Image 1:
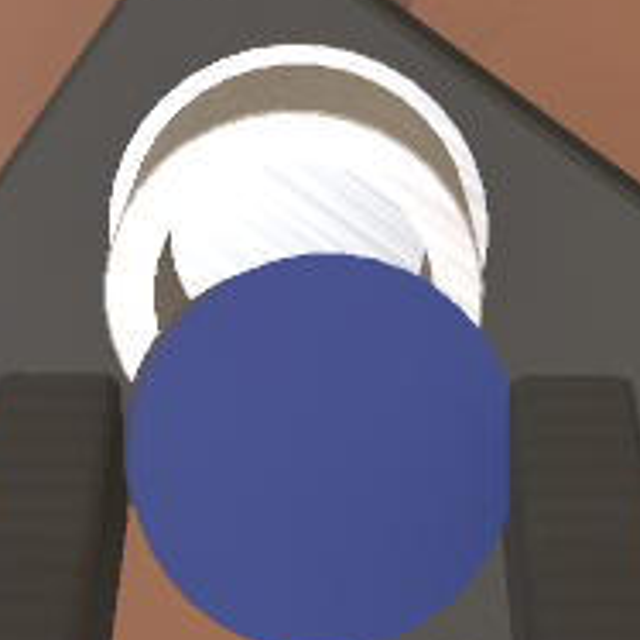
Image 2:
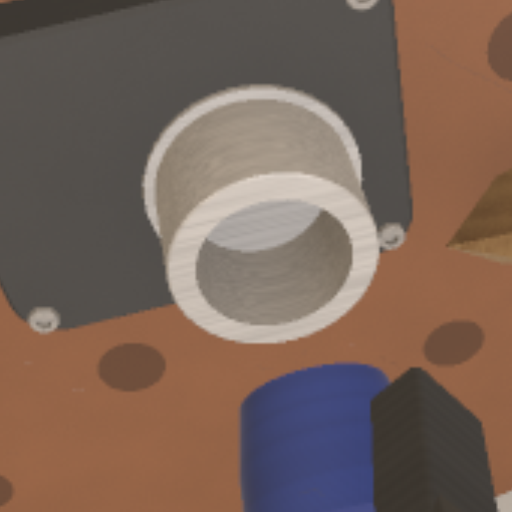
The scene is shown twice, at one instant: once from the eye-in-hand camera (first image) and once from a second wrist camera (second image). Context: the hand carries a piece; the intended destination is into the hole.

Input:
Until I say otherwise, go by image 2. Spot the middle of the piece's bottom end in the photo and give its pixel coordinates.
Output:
(314, 397)
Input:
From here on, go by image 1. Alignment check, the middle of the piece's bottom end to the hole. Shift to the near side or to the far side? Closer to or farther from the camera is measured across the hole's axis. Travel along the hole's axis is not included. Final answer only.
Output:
Near side
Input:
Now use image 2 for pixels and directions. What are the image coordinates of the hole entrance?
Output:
(275, 266)
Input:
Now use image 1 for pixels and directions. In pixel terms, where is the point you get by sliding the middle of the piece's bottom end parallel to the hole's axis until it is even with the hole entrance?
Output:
(280, 303)
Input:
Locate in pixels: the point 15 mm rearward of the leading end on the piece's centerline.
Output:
(306, 444)
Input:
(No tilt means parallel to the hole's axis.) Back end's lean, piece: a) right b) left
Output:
a
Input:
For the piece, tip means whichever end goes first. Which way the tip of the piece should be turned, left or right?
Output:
It should be turned to the right.
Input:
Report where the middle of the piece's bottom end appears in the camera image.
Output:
(269, 427)
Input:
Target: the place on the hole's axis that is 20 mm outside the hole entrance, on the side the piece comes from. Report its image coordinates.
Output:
(289, 365)
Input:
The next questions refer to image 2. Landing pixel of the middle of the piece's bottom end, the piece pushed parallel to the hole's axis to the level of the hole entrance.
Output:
(277, 259)
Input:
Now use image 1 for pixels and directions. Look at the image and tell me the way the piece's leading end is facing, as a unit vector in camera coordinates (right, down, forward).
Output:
[-0.21, -0.03, 0.98]
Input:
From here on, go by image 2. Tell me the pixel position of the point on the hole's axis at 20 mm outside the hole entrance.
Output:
(295, 343)
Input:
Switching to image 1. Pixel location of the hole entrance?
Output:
(293, 297)
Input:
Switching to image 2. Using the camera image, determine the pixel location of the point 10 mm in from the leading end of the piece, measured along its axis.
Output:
(328, 457)
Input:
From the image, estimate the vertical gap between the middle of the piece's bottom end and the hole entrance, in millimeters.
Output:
33.9
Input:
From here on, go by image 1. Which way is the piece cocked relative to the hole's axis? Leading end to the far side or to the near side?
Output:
Far side
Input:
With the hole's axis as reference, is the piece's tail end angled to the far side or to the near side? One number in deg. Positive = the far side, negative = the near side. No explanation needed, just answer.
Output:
-17
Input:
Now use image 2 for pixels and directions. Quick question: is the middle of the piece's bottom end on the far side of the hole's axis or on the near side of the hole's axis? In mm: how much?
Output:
1.3 mm to the near side
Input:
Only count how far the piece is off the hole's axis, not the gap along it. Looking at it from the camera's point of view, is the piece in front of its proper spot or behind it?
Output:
front
